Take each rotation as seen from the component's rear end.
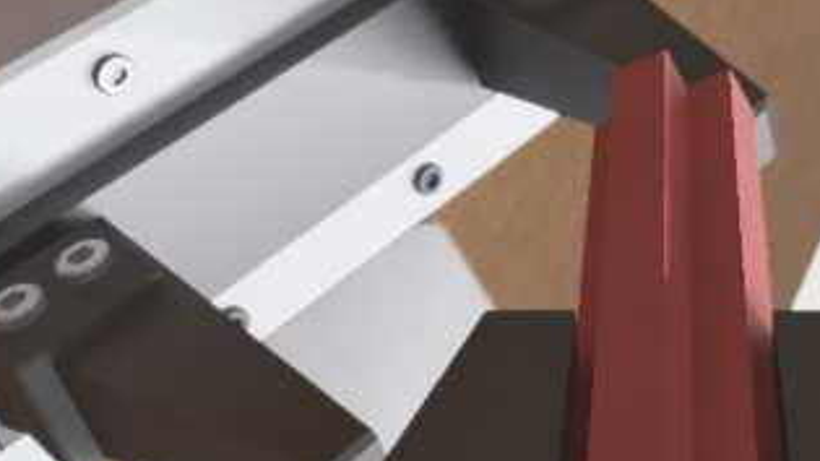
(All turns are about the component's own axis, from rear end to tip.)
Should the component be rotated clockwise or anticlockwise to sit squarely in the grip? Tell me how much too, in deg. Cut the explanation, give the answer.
Clockwise, 26.0°

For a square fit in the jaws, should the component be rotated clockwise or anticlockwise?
Clockwise

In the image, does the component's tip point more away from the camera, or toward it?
Away
